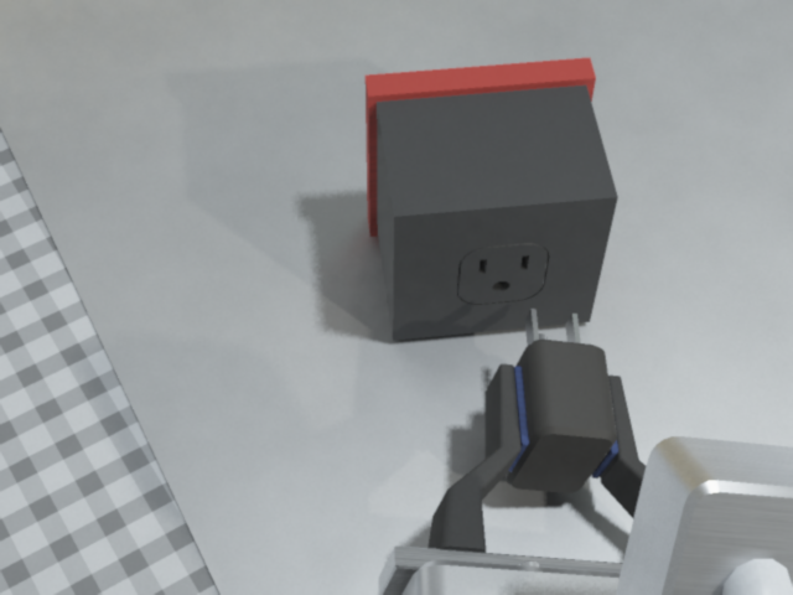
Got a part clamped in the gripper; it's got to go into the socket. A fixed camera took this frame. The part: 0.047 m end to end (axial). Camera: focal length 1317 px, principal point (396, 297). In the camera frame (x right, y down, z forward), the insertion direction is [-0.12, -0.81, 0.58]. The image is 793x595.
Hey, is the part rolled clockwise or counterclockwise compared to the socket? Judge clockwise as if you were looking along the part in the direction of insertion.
Clockwise
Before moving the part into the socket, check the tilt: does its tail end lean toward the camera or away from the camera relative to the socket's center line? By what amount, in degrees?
Toward, 1°
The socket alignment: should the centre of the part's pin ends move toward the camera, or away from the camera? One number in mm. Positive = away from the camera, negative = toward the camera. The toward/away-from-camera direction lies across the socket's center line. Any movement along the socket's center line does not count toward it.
-7.5
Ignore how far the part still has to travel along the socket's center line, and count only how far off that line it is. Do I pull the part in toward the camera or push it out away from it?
Pull it in toward the camera, 7.5 mm.
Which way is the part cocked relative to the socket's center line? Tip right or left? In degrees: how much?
Right, 5°
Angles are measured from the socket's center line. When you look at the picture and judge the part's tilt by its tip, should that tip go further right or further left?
The tip should go further left.
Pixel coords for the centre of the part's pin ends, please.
(545, 325)
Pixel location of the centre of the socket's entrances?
(502, 274)
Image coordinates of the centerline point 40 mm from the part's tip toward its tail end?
(558, 442)
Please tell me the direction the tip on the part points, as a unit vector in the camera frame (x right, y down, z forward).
[-0.02, -0.81, 0.58]
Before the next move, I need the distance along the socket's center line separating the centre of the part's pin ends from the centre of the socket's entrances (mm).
16.2 mm
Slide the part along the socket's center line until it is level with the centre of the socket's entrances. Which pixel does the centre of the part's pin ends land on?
(535, 282)
